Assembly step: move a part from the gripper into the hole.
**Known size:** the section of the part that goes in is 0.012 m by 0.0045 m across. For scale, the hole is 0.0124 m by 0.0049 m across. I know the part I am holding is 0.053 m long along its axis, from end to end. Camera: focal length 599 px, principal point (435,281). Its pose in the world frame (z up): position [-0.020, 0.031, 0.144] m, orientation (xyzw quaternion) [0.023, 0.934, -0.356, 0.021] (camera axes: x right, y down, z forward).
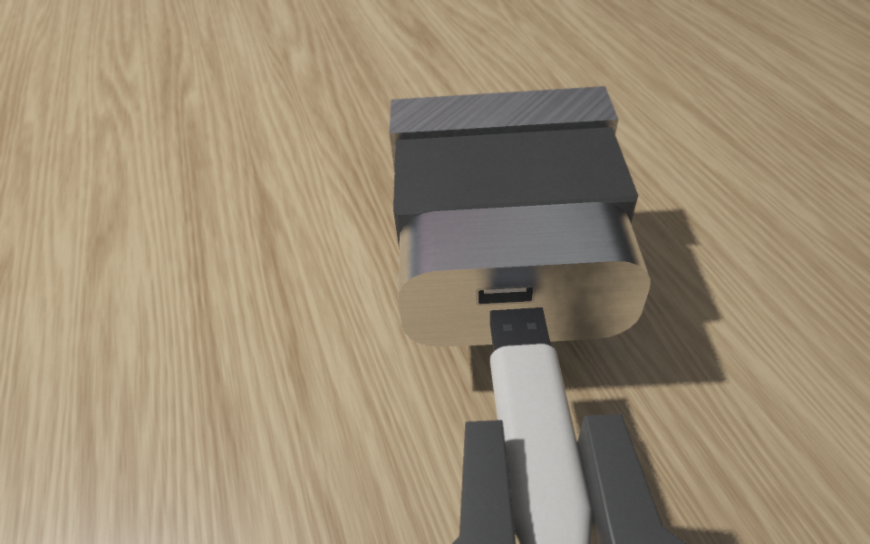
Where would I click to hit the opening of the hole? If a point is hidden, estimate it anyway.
(505,295)
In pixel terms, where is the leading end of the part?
(515,314)
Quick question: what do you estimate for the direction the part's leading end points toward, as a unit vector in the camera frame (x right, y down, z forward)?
[-0.03, -0.69, 0.72]
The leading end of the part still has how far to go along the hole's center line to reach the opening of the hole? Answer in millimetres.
3.7 mm
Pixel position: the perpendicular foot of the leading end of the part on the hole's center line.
(507,308)
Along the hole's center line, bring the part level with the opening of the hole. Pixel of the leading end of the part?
(514,302)
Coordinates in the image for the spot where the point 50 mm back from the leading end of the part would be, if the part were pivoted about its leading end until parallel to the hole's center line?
(548,541)
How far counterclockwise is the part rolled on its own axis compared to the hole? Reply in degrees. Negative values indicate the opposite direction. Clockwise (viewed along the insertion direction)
0
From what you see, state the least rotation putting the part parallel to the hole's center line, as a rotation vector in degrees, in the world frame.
[-4, 0, -1]
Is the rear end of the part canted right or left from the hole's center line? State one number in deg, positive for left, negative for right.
-1
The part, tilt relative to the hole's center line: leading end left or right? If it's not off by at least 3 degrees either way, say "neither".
neither
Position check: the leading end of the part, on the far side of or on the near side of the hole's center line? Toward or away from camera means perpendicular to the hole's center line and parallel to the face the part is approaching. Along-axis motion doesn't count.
Far side
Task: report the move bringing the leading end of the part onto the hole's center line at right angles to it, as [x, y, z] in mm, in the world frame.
[2.1, 0.0, 2.6]
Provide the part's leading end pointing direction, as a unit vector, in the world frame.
[0.01, -1.00, -0.07]
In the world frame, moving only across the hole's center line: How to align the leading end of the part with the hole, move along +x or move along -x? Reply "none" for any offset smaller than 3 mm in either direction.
none
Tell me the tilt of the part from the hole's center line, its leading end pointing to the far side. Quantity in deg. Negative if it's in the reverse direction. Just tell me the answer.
4
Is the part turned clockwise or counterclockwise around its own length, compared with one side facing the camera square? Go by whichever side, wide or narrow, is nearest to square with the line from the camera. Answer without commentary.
Clockwise
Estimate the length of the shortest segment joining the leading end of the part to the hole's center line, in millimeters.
3.3 mm
